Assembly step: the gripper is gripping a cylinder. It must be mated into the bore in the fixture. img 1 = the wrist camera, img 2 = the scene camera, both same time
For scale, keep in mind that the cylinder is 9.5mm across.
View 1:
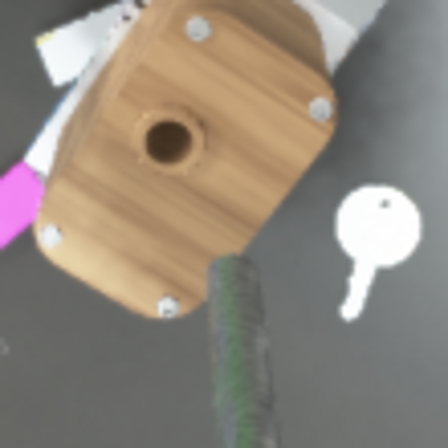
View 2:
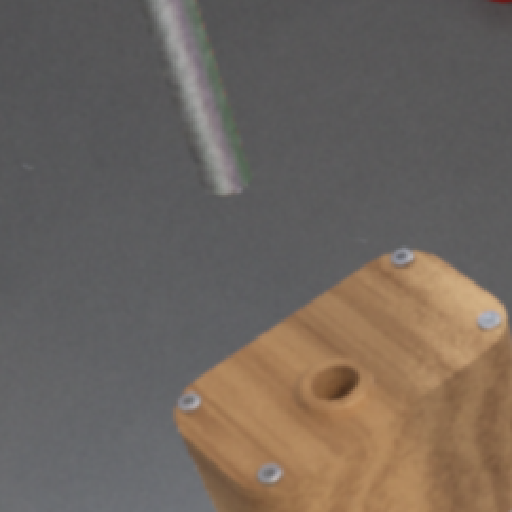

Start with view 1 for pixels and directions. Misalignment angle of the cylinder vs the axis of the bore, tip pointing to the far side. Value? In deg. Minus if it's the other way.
-8.4
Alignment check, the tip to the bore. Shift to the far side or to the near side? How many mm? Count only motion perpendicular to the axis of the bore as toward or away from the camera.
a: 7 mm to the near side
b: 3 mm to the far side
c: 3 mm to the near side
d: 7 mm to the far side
a
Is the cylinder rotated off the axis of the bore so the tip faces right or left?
left
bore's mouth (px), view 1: (168, 142)
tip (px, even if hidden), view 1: (231, 272)
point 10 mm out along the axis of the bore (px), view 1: (166, 162)
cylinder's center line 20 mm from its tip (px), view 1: (239, 344)
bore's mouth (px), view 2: (334, 382)
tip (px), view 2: (228, 185)
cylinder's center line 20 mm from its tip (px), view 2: (194, 82)
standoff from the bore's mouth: 41 mm
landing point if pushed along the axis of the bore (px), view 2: (291, 351)
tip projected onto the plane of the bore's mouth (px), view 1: (230, 177)
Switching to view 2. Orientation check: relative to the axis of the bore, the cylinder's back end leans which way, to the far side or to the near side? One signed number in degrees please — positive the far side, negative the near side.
8.7
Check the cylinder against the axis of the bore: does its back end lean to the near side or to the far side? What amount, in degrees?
8.7 degrees to the far side
